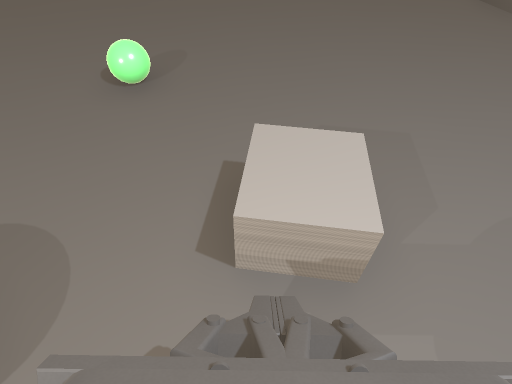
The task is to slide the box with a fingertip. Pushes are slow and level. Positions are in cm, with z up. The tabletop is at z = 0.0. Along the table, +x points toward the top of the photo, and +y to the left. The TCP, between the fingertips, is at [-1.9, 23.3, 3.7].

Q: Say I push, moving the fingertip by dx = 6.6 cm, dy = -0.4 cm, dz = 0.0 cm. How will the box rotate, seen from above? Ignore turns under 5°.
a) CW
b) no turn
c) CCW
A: a

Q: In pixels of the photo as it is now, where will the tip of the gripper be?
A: [277, 193]

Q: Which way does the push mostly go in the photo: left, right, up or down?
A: up

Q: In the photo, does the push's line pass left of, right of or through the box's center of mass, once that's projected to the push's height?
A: Left of it

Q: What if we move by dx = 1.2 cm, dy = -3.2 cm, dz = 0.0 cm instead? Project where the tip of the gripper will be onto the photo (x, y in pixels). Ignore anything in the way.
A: [346, 284]

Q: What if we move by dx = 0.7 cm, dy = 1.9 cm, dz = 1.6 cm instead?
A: [228, 275]

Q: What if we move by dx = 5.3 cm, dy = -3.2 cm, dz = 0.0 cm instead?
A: [329, 211]

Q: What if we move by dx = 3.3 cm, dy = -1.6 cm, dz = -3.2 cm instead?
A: [297, 276]
